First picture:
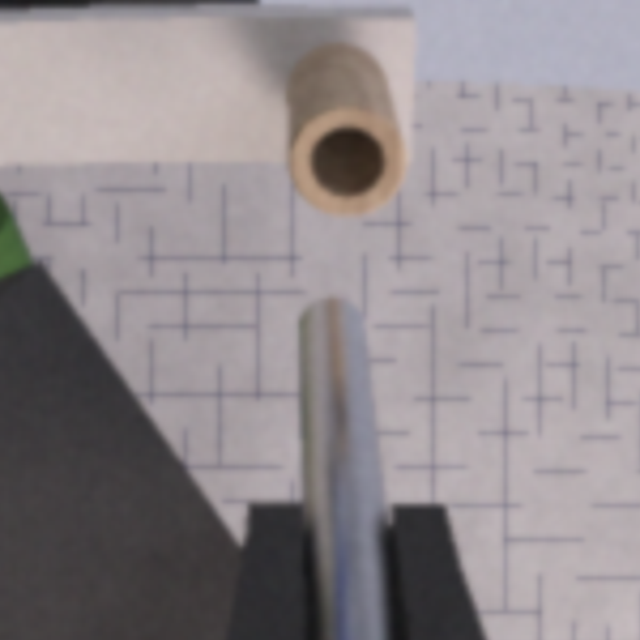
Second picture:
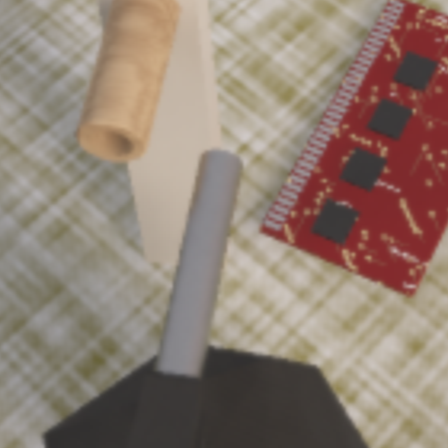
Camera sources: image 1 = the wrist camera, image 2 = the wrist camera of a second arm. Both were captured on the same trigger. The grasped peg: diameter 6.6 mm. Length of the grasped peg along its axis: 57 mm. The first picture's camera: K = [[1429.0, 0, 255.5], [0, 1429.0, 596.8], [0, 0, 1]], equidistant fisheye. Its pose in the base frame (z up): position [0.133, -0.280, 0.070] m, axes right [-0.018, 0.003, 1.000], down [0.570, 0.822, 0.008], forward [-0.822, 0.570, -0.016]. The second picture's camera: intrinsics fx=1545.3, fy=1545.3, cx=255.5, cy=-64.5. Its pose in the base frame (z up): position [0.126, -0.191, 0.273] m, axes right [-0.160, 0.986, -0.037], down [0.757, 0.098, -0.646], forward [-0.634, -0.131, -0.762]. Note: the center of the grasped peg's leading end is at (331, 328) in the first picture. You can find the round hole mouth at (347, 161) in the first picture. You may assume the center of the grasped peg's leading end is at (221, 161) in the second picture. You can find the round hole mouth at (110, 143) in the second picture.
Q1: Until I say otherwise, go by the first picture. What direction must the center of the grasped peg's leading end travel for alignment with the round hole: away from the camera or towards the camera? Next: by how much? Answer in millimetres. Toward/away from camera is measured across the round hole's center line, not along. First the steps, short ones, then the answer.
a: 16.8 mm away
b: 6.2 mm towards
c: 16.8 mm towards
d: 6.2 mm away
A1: The first picture: tip at (331, 328), round hole at (347, 161)
The second picture: tip at (221, 161), round hole at (110, 143)
Let g be the gap along the axis, d the offset away from the first picture's camera, and s the offset to the right in the first picture
s ≈ -3.1 mm
In the first picture it looks 15.9 mm out along the axis: 0.3 g + 0.95 d + 0.04 s = 15.9
In the second picture it looks -1.4 mm out along the axis: 0.86 g - 0.18 d - 0.48 s = -1.4
Solving: g = 0.2 mm, d = 16.8 mm
=> c
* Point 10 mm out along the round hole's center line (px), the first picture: (352, 196)
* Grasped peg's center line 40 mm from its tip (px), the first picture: (346, 551)
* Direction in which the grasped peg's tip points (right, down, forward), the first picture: [0.02, -0.57, 0.82]
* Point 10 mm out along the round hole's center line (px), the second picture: (96, 200)
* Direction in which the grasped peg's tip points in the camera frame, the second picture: [0.16, -0.76, 0.63]
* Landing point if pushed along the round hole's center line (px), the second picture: (221, 160)
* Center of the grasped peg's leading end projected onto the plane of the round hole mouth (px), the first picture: (331, 327)
